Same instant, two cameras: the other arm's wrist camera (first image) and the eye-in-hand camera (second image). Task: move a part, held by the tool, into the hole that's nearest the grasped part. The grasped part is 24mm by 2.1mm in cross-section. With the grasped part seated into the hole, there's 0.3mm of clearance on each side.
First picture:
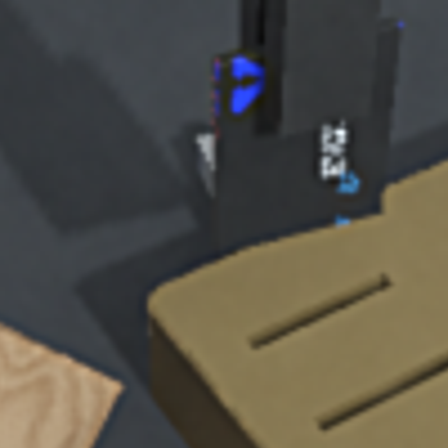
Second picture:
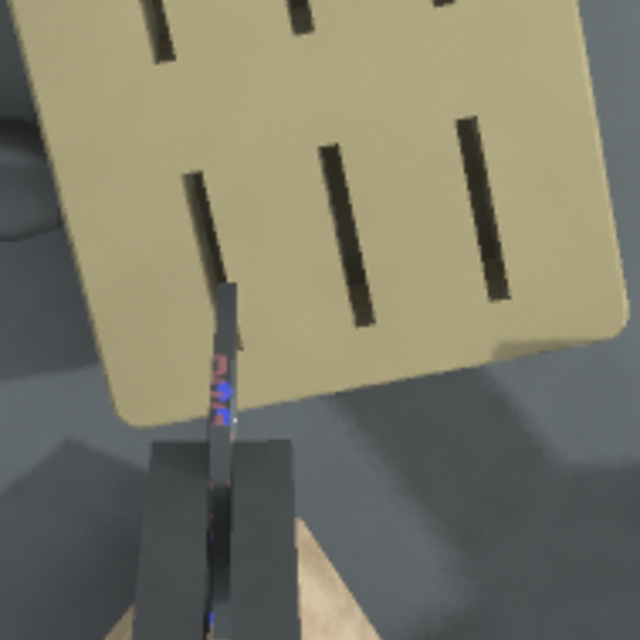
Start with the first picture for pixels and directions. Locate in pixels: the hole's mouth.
(320, 310)

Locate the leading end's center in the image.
(297, 230)

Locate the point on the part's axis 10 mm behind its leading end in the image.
(300, 175)

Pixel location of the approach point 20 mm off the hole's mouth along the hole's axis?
(328, 210)

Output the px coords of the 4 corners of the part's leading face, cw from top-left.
(211, 246), (375, 205), (381, 214), (216, 257)

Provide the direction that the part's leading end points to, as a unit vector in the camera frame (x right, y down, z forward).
[-0.01, 0.75, 0.67]

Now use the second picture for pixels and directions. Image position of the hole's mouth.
(212, 263)

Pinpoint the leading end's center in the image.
(228, 378)

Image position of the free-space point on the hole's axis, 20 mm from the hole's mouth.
(208, 335)

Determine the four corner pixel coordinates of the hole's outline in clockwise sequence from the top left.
(180, 174), (201, 170), (243, 349), (222, 353)

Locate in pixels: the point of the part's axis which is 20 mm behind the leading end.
(223, 469)

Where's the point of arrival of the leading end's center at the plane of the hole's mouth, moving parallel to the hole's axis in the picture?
(230, 303)

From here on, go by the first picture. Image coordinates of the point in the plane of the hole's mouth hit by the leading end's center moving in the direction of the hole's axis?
(291, 330)

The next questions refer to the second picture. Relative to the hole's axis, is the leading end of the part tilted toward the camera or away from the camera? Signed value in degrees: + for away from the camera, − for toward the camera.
0

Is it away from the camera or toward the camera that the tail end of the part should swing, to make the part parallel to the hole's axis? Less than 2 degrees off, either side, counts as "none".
none

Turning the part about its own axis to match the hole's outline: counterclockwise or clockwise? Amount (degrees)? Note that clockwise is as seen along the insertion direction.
counterclockwise, 12 degrees

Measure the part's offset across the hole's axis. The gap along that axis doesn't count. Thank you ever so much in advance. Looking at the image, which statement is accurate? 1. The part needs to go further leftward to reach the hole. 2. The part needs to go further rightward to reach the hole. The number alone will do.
1

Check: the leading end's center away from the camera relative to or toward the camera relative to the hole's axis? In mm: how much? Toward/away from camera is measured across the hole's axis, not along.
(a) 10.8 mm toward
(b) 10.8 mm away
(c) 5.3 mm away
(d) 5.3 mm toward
c

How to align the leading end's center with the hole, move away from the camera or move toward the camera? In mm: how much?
toward, 5.3 mm
